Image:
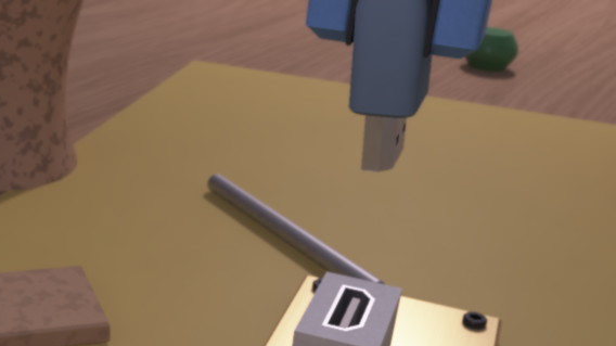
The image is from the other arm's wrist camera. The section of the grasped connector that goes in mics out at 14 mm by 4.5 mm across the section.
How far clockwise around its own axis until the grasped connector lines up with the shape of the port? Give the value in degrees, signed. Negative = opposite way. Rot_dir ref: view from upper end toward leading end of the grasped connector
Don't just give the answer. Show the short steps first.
Across its leading end, its midline runs from (369, 156) to (398, 159)
Matched to the port, that would run from (369, 156) to (398, 159)
So it's rolled about 0°
Answer: 0

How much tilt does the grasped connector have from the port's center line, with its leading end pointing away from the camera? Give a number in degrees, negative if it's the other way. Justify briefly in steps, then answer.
If it were straight, the grasped connector would be seen about 71° from end-on
It's seen about 71° from end-on
Its upper end leans 71 - 71 = 0°
Answer: 0

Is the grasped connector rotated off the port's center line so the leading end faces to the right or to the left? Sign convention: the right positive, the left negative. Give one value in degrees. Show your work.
Leading end at (383, 158)
20 mm back along its center line: (395, 30)
If it were straight, that would be at (406, 31)
The difference has a component of 10.7 px to the left
At about 6.85 px/mm, that's 10.7 / 6.85 = 1.6 mm
Its upper end leans asin(1.6 / 20) = 5° that way, so its leading end points to the right
Answer: 5

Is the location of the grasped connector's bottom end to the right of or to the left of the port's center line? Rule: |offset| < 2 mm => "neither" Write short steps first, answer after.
Leading end at (383, 158), port at (350, 308)
Gap along the axis ≈ 27.2 mm
Pushed straight in, it lands at (357, 306)
Its miss has a component of 6.7 px to the right
Scale that way ≈ 5.91 px/mm
Offset = 6.7 / 5.91 = 1.1 mm
Answer: neither

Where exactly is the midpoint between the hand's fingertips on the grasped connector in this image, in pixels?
(393, 42)

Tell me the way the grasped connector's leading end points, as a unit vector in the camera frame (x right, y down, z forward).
[0.02, 0.89, 0.46]

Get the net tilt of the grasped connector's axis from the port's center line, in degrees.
4
